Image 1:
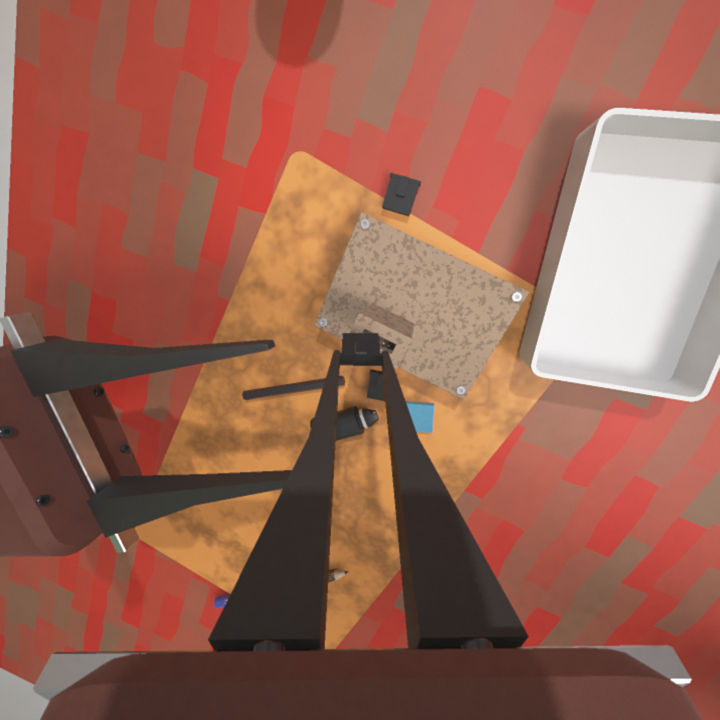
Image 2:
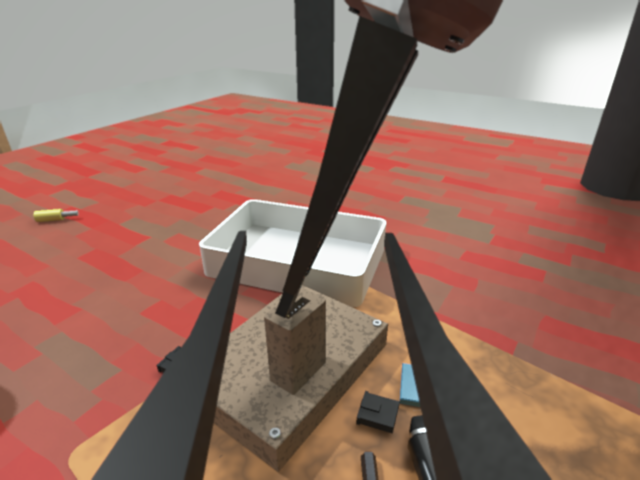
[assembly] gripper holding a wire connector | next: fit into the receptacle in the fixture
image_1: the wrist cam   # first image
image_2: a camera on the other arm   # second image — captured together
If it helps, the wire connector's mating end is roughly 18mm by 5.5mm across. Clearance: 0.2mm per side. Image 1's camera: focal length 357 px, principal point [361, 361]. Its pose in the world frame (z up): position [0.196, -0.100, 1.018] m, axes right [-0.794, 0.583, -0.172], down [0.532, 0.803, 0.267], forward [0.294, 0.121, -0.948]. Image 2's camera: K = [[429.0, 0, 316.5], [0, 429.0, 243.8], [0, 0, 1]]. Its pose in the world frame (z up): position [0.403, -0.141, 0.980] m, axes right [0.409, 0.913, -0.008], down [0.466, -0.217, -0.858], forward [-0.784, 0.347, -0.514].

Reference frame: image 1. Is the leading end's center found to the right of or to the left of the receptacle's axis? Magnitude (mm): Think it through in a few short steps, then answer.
Leading end at [360, 337], receptacle at [378, 341]
Gap along the axis ≈ 6.0 mm
Pushed straight in, it lands at [362, 335]
Its miss has a component of 15.7 px left
Scale that way ≈ 1.9 px/mm
Offset = 15.7 / 1.9 = 8.3 mm
Answer: left, 8.3 mm
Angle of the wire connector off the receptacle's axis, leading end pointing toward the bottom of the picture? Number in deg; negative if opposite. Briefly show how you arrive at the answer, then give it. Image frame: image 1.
Leading end at [360, 337]
20 mm back along its center line: [361, 359]
If it were straight, that would be at [352, 346]
The difference has a component of 13.8 px toward the bottom of the picture
At about 2.12 px/mm, that's 13.8 / 2.12 = 6.5 mm
Its tail end leans asin(6.5 / 20) = 19° that way, so its leading end points toward the top of the picture
Answer: -19
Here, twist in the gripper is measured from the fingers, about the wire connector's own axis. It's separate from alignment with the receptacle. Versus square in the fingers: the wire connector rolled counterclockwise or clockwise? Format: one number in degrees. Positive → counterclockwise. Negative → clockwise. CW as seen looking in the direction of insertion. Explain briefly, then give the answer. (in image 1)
Across its leading end, its midline runs from [342, 337] to [378, 337]
Square in the fingers, that would run from [342, 337] to [378, 337]
So it's rolled about 0°
Answer: 0
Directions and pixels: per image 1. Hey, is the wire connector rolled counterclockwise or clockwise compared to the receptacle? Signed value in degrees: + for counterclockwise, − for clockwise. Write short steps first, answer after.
Across its leading end, its midline runs from [342, 337] to [378, 337]
Matched to the receptacle, that would run from [343, 331] to [376, 343]
So it's rolled about 22° counterclockwise
Answer: 22
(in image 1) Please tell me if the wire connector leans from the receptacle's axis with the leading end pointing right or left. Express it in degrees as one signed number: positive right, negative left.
-10
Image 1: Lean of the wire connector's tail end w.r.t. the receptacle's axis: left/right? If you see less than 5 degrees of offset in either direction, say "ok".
right
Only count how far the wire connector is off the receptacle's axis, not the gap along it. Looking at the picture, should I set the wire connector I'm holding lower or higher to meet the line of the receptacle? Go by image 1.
lower
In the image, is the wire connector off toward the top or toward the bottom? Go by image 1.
Top
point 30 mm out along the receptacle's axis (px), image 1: [369, 355]
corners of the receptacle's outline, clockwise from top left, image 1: [364, 328], [396, 344], [391, 354], [359, 338]
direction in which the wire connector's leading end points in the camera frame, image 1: [-0.02, -0.57, 0.82]
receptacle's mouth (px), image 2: [295, 307]
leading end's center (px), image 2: [285, 307]
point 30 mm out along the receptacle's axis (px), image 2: [293, 259]
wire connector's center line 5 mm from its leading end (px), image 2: [288, 299]
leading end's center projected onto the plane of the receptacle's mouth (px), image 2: [285, 317]
